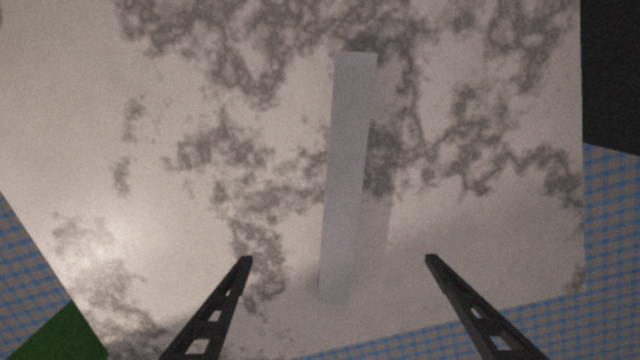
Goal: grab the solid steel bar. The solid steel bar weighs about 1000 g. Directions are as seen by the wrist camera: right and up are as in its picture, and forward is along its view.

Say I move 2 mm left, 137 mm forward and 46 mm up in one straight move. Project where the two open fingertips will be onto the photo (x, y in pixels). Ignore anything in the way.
[284, 169] and [371, 169]

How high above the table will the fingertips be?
-11 mm

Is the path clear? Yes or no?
No
